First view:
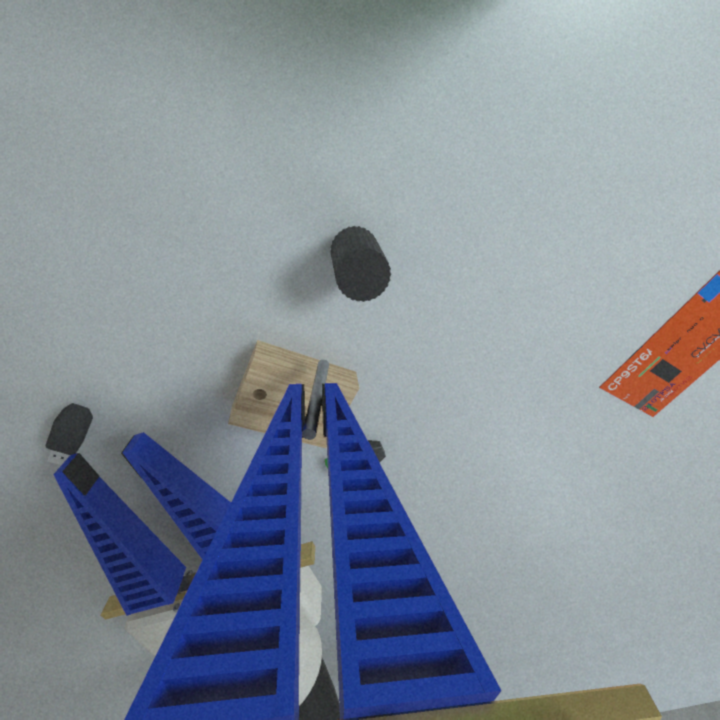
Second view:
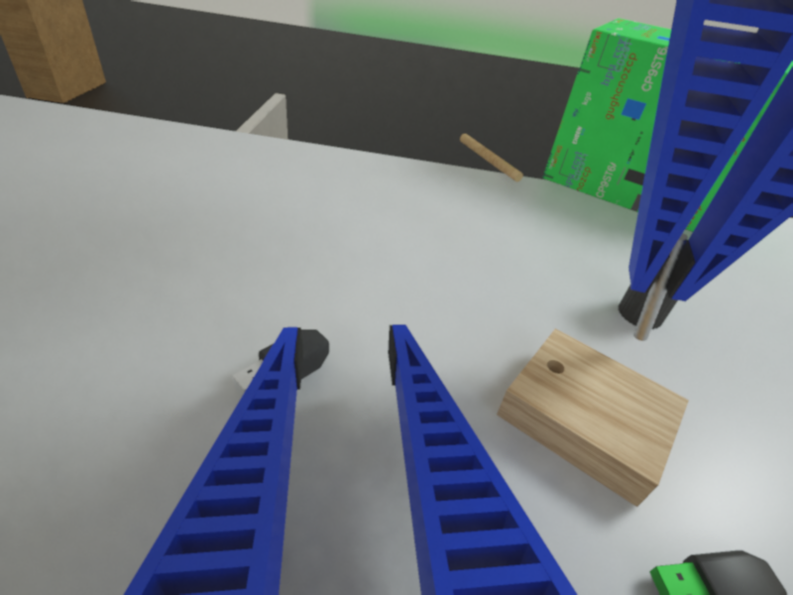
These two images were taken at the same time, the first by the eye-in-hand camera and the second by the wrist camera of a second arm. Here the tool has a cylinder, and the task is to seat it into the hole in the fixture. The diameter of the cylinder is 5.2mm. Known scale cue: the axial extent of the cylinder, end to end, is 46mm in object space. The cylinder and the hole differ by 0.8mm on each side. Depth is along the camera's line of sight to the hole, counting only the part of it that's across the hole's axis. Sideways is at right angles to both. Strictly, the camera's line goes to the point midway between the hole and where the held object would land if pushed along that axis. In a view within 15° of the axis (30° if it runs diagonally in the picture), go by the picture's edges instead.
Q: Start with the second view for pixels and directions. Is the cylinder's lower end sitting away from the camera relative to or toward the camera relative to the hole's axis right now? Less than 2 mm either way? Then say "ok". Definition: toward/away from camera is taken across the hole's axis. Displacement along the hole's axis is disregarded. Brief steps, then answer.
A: The second view: tip at [640, 336], hole at [555, 366]
The first view: tip at [323, 364], hole at [259, 394]
Let g be the gap along the axis, d the offset away from the second view's camera, and s the offset to the right in the second view
s ≈ 20.7 mm
In the second view it looks 25.3 mm out along the axis: 0.73 g + 0.68 d - 0.05 s = 25.3
In the first view it looks -16.6 mm out along the axis: 0.61 g - 0.78 d + 0.14 s = -16.6
Solving: g = 7.4 mm, d = 30.8 mm
So: away

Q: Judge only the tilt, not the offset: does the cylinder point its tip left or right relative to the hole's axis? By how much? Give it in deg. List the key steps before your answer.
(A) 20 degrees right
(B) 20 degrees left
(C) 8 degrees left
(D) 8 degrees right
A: Tip at [640, 336]
30 mm back along its center line: [664, 274]
If it were straight, that would be at [678, 276]
The difference has a component of 14.0 px left
At about 3.18 px/mm, that's 14.0 / 3.18 = 4.4 mm
Its rear end leans asin(4.4 / 30) = 8° that way, so its tip points right
So: D

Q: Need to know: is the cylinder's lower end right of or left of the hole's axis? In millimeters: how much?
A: right, 20.7 mm
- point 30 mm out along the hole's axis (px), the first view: [253, 437]
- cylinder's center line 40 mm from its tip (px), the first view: [311, 423]
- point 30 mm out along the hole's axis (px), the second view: [584, 308]
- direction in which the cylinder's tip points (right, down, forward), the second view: [0.05, 0.78, 0.63]
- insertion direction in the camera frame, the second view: [-0.11, 0.75, 0.65]
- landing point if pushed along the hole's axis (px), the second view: [632, 349]
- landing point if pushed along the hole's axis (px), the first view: [322, 355]

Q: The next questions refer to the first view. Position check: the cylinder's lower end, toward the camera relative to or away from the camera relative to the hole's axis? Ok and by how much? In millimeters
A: toward, 23.4 mm
